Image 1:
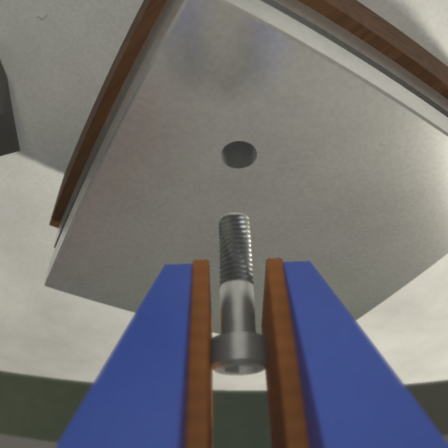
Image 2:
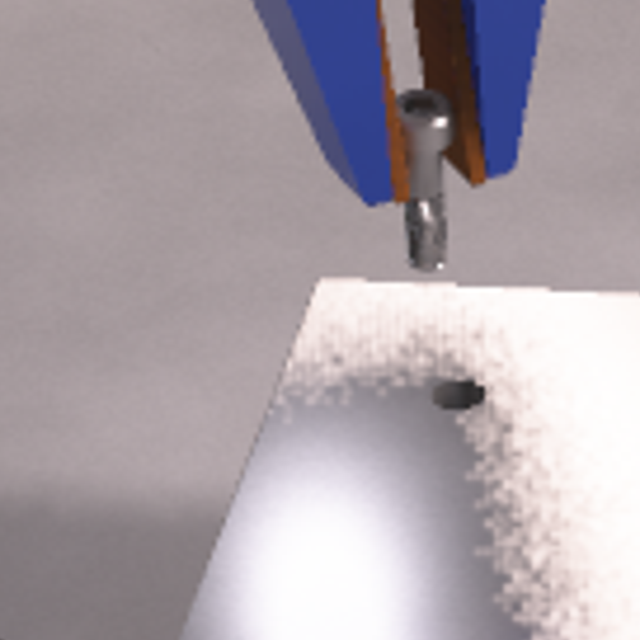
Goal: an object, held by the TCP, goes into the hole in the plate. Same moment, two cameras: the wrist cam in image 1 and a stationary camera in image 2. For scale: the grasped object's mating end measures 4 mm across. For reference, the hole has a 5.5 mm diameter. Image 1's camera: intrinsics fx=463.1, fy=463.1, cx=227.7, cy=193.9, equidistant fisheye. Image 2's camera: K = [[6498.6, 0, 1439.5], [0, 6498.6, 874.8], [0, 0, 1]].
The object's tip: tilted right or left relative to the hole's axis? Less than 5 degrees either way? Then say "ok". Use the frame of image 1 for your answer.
ok
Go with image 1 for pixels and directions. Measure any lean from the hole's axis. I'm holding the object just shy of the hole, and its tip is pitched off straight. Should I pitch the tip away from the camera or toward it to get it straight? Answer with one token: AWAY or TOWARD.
AWAY
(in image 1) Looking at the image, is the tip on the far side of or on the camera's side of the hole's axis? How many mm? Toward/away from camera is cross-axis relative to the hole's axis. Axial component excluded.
Camera's side, 2 mm
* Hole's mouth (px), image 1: (238, 155)
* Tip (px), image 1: (234, 220)
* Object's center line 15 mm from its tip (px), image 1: (238, 335)
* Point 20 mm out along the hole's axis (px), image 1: (246, 263)
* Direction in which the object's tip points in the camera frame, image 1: [-0.02, -0.81, 0.59]
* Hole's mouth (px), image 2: (458, 395)
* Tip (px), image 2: (427, 259)
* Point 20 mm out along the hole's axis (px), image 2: (443, 220)
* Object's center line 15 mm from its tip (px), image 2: (421, 138)
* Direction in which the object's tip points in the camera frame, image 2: [-0.08, 0.70, 0.71]
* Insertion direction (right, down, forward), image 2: [-0.02, 0.80, 0.61]
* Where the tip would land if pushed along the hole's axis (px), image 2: (439, 388)
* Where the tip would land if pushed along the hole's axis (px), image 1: (230, 145)
